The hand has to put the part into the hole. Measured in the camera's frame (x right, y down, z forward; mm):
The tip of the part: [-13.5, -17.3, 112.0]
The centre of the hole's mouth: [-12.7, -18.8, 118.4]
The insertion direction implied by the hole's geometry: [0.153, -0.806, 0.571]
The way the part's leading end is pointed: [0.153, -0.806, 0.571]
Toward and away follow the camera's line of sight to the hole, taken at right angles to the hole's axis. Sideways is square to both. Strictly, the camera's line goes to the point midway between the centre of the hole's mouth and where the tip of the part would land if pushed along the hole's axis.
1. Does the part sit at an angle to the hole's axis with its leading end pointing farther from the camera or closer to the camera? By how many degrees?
0 degrees
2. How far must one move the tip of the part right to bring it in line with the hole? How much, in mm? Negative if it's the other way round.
1.3
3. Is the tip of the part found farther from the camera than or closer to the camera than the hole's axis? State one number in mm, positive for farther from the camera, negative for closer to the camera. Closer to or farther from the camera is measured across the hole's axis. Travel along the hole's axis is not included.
-4.2
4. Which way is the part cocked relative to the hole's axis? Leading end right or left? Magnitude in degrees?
0 degrees
